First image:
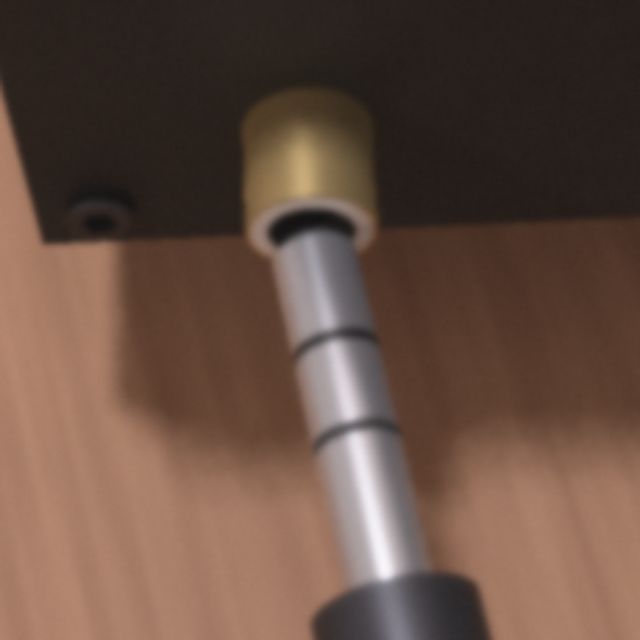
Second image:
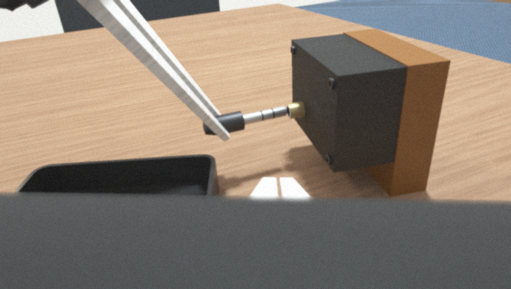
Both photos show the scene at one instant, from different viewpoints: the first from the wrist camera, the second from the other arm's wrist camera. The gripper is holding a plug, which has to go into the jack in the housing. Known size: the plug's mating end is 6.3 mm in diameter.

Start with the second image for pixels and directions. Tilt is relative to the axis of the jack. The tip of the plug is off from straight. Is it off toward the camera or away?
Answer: away

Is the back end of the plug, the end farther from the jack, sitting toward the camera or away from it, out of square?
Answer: Toward the camera

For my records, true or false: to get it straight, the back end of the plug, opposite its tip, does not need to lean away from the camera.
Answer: False

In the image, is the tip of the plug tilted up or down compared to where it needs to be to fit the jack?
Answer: up

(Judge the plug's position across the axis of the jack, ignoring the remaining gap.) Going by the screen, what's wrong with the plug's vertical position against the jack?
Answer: It's high

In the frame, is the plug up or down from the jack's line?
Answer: It's up from the line in the frame.
